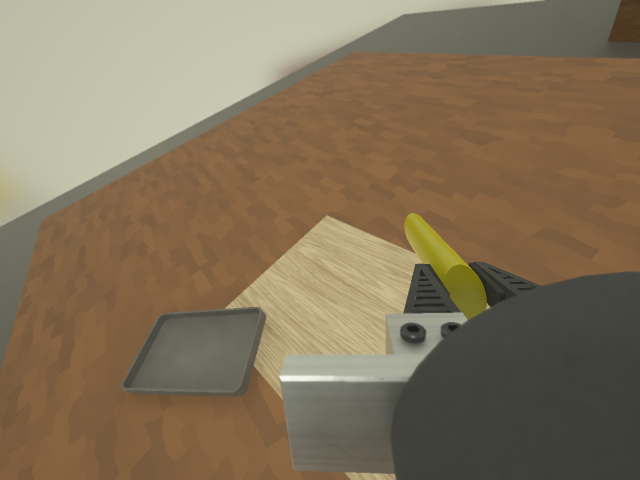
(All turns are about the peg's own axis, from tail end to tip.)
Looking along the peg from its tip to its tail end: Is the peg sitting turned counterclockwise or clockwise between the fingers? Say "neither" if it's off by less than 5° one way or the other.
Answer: clockwise
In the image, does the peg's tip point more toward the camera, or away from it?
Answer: away
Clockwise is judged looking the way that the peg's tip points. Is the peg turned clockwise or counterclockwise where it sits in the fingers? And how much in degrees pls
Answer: 19.4° counterclockwise
